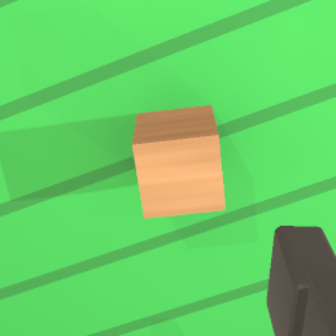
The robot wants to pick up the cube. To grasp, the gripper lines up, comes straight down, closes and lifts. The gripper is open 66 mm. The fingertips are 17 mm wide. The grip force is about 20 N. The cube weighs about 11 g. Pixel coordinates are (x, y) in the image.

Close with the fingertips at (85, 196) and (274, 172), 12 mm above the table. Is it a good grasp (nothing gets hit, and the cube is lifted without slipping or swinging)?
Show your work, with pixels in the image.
Way in: clear.
The fingers overlap it by 15 mm from their tips.
Width at the pads: 26 mm
Once gripped, the pads press on it head-on.
Weight: about 11 g
Center of mass: (179, 159), 10 mm horizontally from the middle of where it's gripped
The pads can hold that.
Answer: Yes.
